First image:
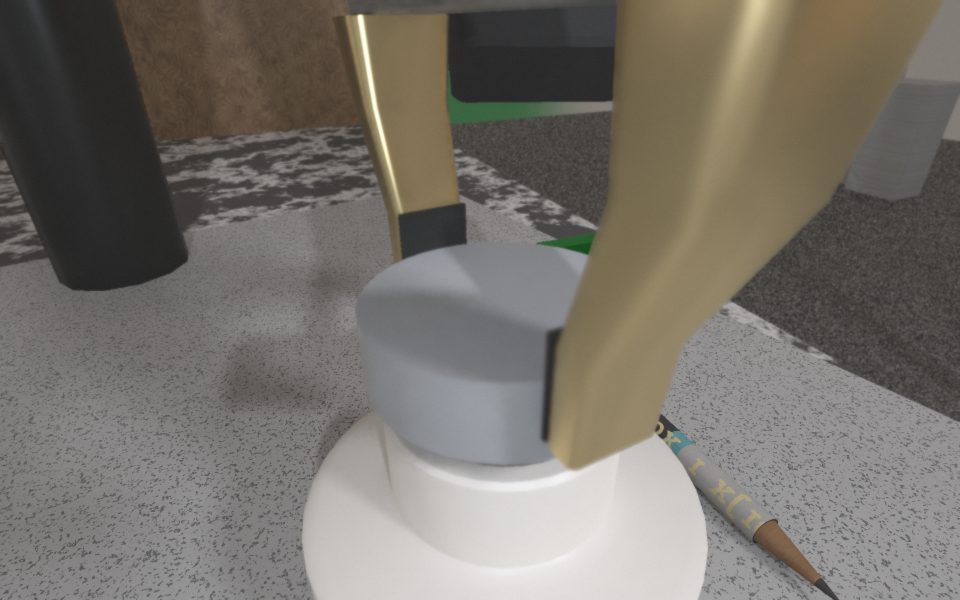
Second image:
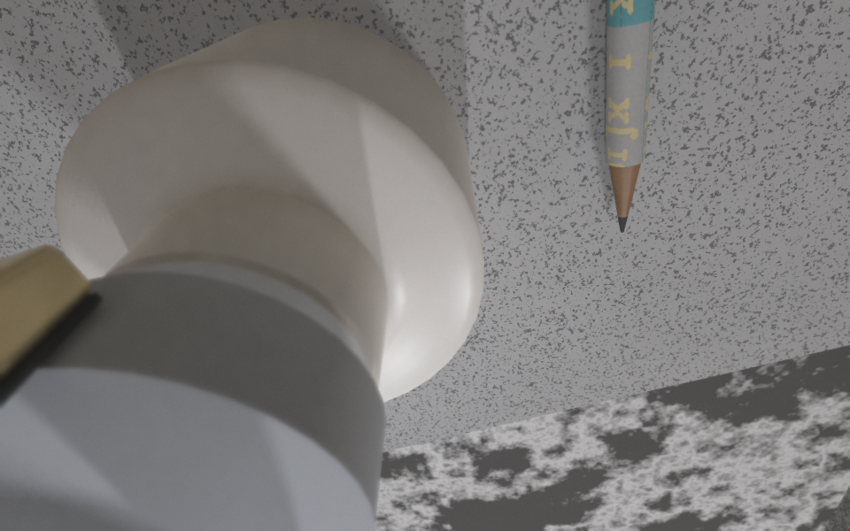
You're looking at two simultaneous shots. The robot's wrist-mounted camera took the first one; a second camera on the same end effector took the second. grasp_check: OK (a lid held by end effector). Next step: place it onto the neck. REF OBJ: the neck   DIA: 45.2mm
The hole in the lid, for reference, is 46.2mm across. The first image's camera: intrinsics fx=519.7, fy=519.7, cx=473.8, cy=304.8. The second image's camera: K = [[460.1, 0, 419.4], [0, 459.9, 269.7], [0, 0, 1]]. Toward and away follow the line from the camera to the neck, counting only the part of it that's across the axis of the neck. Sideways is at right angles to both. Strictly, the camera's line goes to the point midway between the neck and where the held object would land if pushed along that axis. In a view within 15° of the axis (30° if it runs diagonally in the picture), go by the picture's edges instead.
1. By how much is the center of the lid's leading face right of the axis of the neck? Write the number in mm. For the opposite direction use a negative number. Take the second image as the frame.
0
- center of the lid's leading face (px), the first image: (501, 366)
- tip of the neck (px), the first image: (501, 393)
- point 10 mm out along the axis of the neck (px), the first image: (502, 349)
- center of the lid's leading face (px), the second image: (213, 410)
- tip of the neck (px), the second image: (231, 378)
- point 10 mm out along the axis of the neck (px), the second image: (204, 434)
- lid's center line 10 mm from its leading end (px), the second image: (182, 477)
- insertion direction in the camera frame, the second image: [0.03, -0.58, 0.82]
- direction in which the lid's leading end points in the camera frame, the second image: [0.03, -0.58, 0.82]
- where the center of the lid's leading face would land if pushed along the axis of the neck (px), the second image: (230, 377)
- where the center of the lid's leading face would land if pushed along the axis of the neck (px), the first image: (500, 393)
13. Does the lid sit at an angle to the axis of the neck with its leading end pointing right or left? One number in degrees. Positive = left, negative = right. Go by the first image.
0
